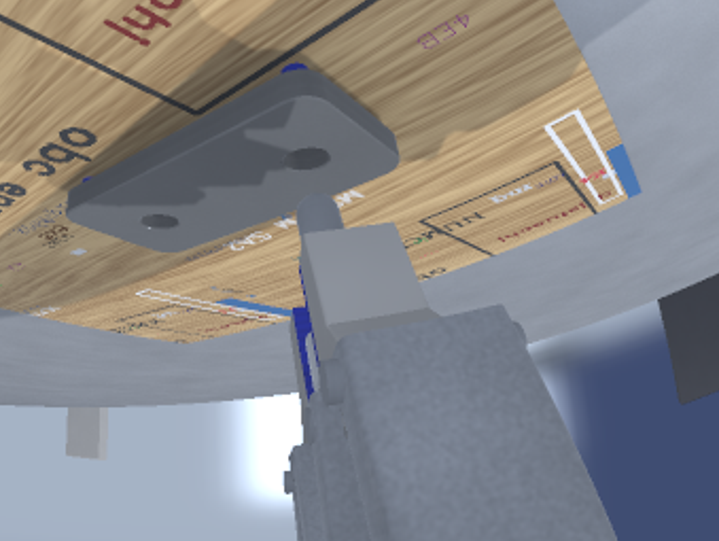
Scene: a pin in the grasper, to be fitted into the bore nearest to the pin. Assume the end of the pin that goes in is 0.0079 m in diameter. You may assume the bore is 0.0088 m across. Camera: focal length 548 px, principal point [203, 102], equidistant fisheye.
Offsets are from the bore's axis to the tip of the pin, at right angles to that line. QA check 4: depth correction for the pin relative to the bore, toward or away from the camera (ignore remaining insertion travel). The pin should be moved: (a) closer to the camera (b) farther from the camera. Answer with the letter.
a
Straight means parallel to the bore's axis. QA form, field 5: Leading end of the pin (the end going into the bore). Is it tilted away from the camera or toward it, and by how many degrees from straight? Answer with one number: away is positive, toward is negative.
14°
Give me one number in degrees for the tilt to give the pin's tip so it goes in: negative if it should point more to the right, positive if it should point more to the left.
-6°
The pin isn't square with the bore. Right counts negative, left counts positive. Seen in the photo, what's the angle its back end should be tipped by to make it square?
6°
